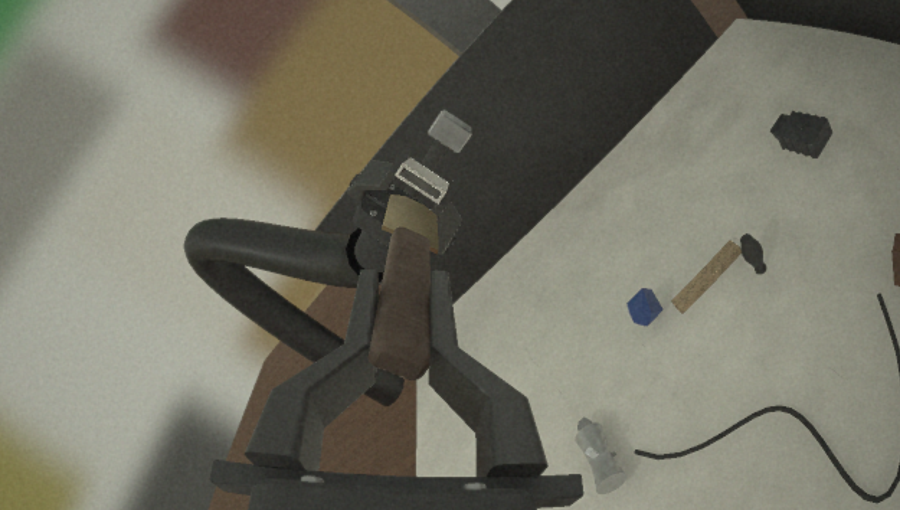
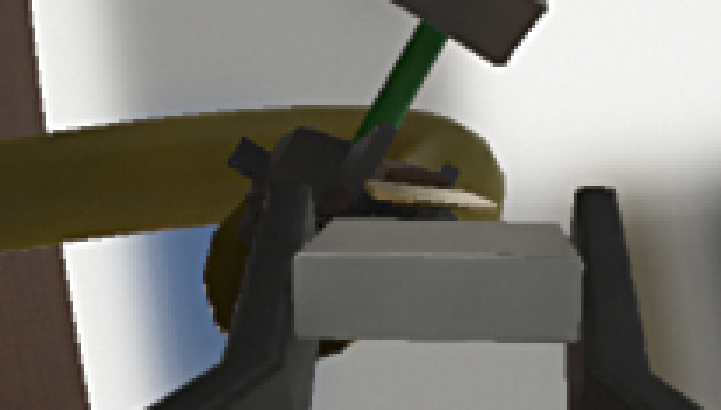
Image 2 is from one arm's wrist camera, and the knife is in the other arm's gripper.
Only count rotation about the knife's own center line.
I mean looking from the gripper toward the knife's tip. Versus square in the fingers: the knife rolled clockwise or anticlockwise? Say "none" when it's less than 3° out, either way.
clockwise

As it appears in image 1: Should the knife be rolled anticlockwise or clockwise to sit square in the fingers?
anticlockwise

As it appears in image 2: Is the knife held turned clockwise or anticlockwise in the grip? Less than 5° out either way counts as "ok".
anticlockwise

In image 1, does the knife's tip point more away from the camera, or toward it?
away

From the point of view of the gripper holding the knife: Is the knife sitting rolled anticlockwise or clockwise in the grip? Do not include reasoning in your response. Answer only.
clockwise

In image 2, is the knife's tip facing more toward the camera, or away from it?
toward
